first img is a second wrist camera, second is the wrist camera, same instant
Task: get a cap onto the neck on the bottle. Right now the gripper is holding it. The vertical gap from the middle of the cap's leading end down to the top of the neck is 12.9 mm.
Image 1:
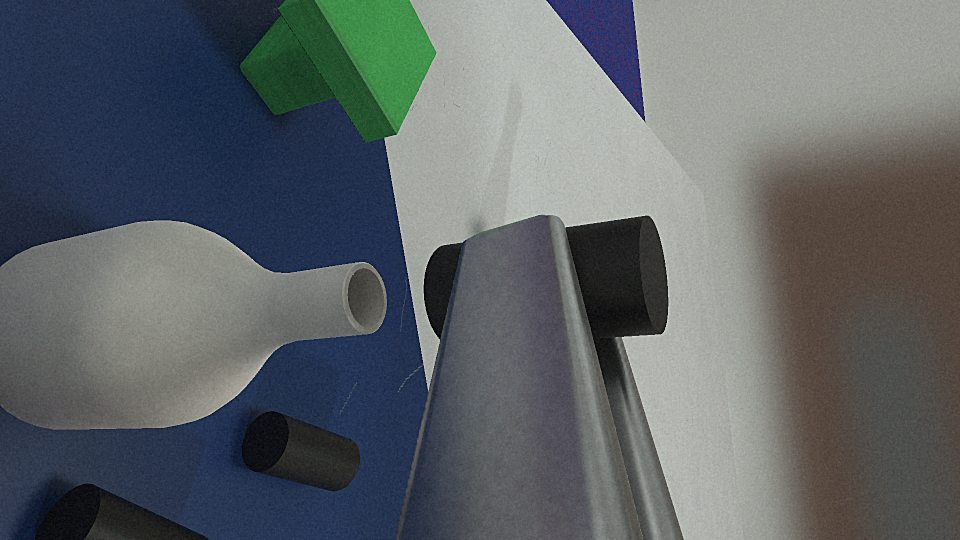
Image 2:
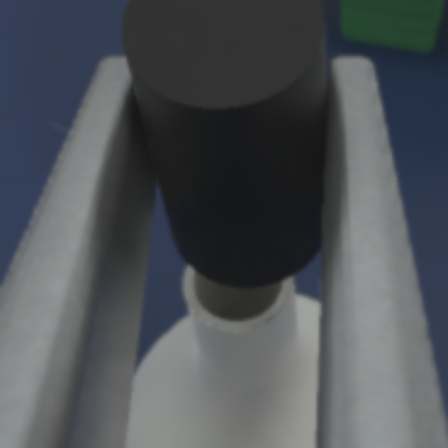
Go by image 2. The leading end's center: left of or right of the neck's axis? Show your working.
Leading end at (251,215), neck at (238,279)
Gap along the axis ≈ 12.9 mm
Pushed straight on, it lands at (260,280)
Its miss has a component of 21.4 px right
Scale that way ≈ 10.38 px/mm
Offset = 21.4 / 10.38 = 2.1 mm
So: Right
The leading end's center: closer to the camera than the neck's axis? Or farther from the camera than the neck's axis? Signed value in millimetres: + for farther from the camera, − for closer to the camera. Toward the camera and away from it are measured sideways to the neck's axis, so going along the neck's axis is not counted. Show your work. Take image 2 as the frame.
Image 2: leading end at (251,215), neck at (238,279)
Image 1: leading end at (450,296), neck at (366,297)
Let g be the gap along the axis, d the offset away from image 2's camera, and s the offset to the right in image 2
s ≈ 2.1 mm
In image 2 it looks 5.3 mm out along the axis: 0.45 g + 0.89 d - 0.02 s = 5.3
In image 1 it looks 11.4 mm out along the axis: 0.81 g + 0.21 d + 0.55 s = 11.4
Solving: g = 12.8 mm, d = -0.5 mm
So: -0.5
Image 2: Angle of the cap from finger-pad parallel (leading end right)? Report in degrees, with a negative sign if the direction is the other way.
0
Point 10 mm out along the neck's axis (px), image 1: (424,290)
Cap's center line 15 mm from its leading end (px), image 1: (550,285)
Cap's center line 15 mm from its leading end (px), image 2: (237,125)
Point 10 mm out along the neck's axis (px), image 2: (229,230)
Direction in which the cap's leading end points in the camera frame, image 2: [0.00, 0.58, 0.81]
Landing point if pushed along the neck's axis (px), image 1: (374,304)
